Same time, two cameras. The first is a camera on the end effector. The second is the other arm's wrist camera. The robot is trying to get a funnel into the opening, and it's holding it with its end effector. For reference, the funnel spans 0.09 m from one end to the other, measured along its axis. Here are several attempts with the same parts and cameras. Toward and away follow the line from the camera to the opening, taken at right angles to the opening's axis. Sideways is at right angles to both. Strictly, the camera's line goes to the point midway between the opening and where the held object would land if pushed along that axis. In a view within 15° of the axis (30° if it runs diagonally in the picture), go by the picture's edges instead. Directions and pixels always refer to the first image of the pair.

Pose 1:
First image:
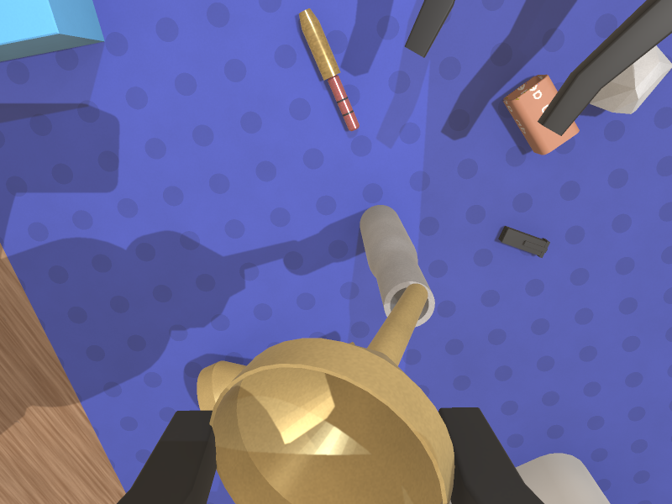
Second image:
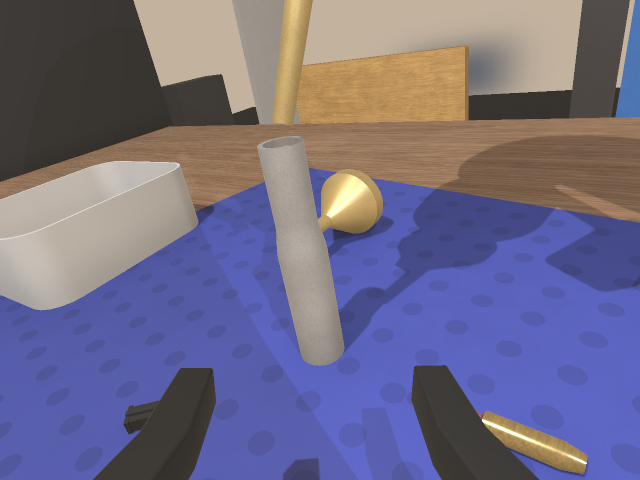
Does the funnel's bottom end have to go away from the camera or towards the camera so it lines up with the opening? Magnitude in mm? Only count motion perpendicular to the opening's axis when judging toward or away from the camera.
7.5 mm away
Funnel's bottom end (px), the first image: [416, 293]
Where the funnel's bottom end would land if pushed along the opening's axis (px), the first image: [412, 284]

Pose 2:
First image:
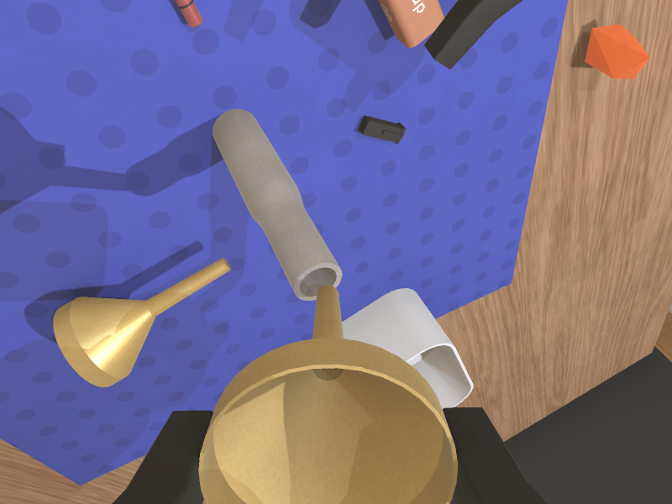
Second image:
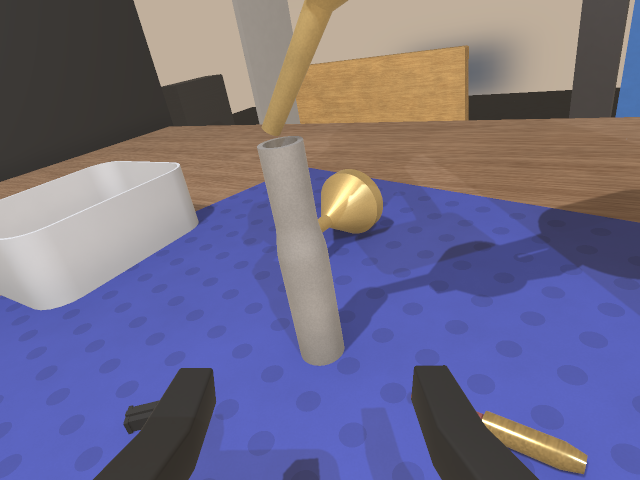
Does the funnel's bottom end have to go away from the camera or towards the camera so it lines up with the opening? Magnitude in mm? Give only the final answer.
2.9 mm towards
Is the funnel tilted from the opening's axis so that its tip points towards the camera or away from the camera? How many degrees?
33° away
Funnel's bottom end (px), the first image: [327, 295]
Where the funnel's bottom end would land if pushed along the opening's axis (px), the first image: [322, 285]

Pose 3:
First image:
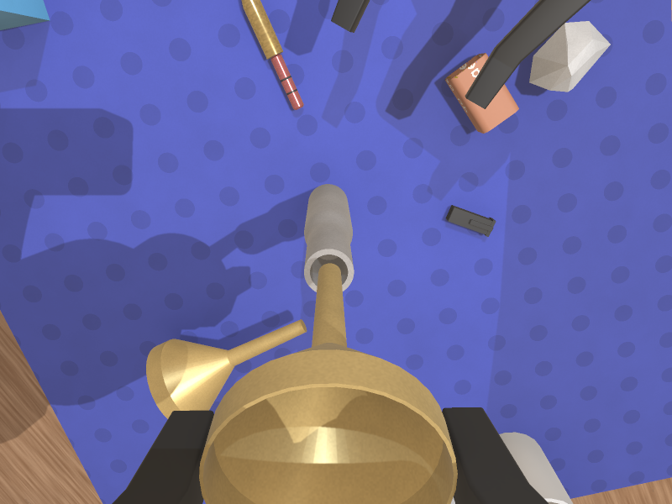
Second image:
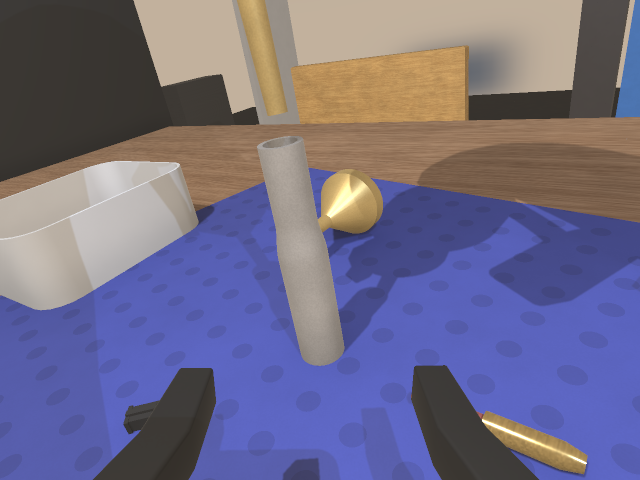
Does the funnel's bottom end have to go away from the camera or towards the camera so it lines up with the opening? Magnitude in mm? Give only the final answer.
4.4 mm away
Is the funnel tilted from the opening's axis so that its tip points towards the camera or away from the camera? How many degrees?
7° towards
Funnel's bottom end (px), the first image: [329, 273]
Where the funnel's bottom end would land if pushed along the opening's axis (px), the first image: [329, 261]

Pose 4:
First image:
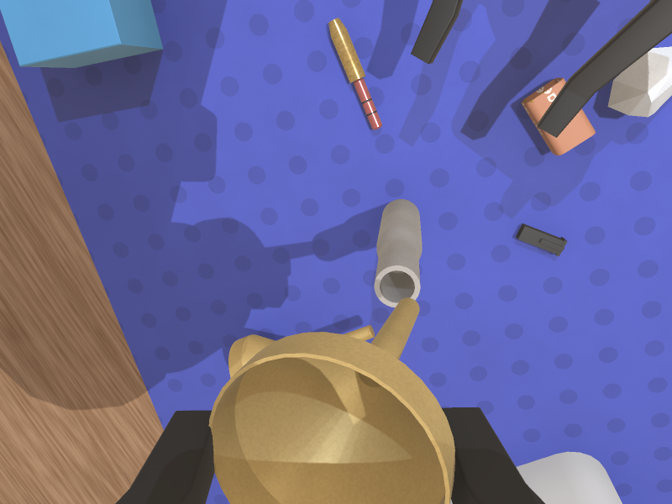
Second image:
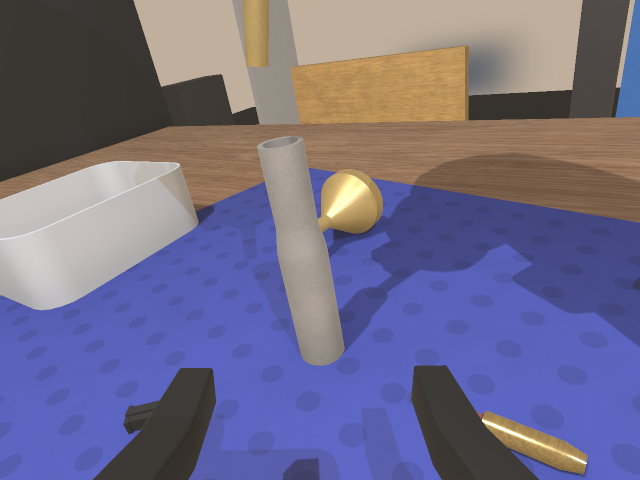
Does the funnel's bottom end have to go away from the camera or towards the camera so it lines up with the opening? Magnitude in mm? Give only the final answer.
4.4 mm away
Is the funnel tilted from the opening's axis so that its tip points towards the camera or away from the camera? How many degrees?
3° away
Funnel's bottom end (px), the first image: [408, 308]
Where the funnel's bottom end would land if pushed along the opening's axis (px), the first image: [408, 277]
